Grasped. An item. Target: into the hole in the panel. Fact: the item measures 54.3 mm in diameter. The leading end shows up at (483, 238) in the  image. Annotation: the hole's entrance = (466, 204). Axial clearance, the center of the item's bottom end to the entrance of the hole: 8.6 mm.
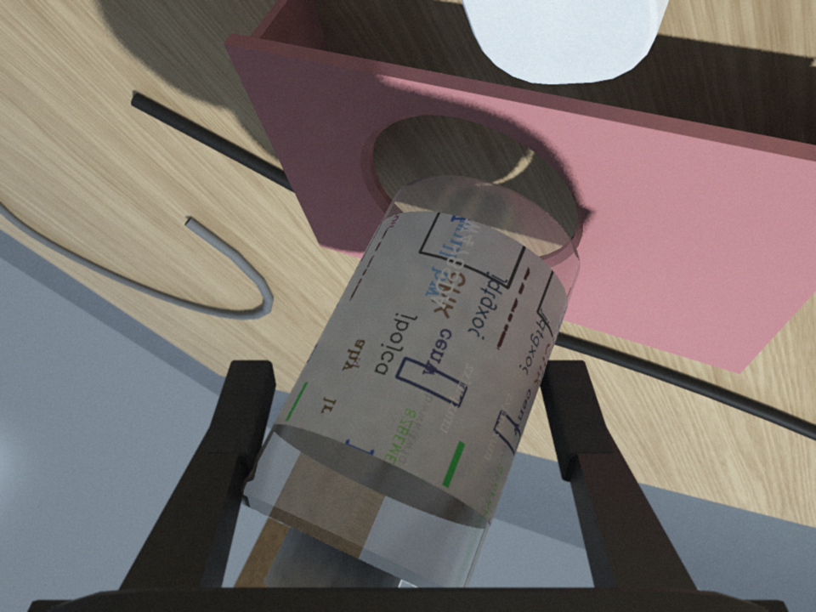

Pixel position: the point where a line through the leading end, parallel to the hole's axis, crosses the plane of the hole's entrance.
(494, 214)
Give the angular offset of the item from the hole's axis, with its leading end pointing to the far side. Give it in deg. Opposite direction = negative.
0
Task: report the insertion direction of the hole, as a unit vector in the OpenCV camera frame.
[0.40, -0.83, 0.39]
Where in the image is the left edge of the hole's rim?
(367, 160)
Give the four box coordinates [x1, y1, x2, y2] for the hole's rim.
[367, 121, 575, 268]
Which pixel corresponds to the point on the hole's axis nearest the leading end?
(455, 228)
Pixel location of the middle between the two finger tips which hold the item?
(408, 373)
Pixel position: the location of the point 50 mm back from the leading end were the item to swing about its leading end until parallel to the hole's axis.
(412, 401)
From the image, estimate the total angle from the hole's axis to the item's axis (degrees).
0 degrees
